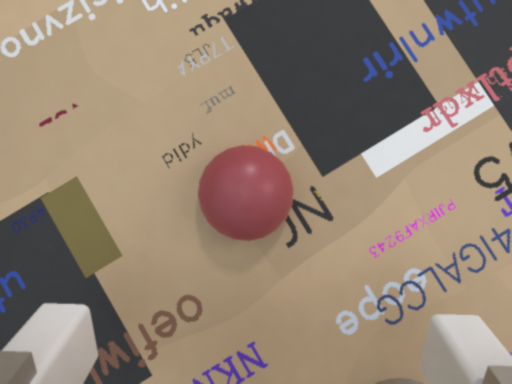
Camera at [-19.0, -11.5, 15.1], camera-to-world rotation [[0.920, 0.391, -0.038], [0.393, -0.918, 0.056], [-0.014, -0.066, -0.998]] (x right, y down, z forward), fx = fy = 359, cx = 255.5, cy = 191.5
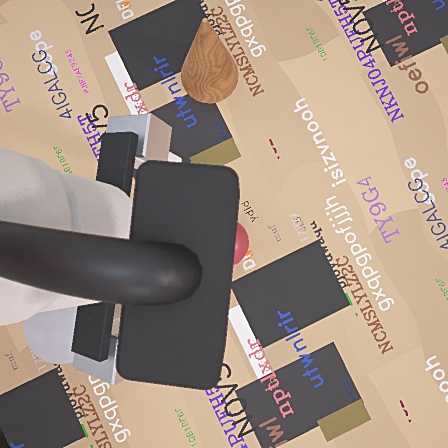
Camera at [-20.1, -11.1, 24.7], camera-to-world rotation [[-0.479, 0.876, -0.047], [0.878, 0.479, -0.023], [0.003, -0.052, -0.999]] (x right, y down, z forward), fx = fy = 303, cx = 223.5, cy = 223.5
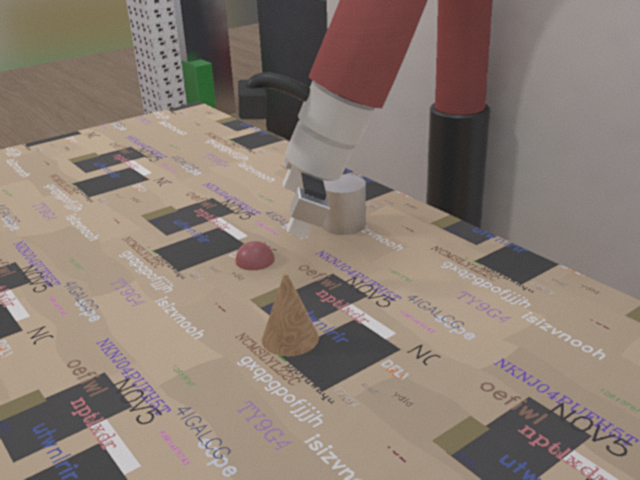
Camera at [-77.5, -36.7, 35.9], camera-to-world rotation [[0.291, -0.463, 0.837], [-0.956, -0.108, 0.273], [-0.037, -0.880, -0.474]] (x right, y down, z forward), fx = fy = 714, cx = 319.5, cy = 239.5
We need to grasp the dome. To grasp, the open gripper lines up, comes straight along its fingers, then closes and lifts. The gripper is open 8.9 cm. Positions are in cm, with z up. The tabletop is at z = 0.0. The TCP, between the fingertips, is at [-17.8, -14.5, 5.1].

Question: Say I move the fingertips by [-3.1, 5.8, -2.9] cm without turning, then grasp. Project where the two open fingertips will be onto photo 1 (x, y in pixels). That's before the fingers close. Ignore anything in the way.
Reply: [122, 123] and [365, 128]

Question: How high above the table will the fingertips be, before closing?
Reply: 2.2 cm

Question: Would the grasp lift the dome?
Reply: No.

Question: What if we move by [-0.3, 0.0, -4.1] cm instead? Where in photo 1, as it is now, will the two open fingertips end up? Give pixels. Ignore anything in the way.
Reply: [137, 293] and [367, 300]

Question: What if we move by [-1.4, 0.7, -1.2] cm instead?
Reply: [81, 277] and [369, 285]
